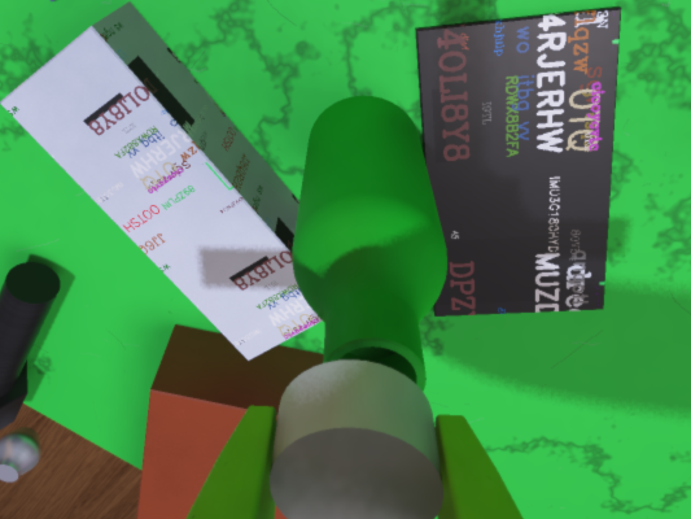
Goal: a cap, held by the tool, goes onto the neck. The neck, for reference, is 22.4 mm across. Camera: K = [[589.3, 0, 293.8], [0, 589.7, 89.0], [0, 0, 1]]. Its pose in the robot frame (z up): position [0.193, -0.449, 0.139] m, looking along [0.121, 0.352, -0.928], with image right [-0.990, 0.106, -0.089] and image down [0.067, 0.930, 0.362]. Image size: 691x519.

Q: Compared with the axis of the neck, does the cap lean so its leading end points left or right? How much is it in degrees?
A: 0°
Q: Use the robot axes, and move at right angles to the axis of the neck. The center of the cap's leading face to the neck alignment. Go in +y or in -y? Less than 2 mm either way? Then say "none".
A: +y
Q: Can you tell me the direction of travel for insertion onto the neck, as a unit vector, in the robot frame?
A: [0.00, 0.00, -1.00]
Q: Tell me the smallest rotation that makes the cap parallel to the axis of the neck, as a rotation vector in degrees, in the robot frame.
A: [0, 0, 0]
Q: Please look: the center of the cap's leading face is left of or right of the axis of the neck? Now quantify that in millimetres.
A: Left, 3.9 mm
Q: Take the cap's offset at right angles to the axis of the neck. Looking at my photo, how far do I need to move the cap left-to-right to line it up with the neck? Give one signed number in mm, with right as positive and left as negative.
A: +3.9 mm
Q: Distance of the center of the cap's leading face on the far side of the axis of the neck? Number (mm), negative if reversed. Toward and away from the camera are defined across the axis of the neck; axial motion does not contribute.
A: -10.8
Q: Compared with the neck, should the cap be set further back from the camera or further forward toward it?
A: Further back
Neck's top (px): (373, 379)
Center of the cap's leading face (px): (355, 417)
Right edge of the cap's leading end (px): (432, 420)
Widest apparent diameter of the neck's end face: 100 px
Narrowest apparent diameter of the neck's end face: 74 px
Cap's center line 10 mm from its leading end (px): (355, 470)
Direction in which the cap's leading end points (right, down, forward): [0.10, -0.36, 0.93]
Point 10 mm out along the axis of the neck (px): (375, 420)
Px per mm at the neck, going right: 4.7
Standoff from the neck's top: 18.5 mm
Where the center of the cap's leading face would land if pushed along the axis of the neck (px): (354, 340)
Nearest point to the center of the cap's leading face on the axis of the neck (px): (377, 460)
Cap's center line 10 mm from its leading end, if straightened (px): (355, 470)
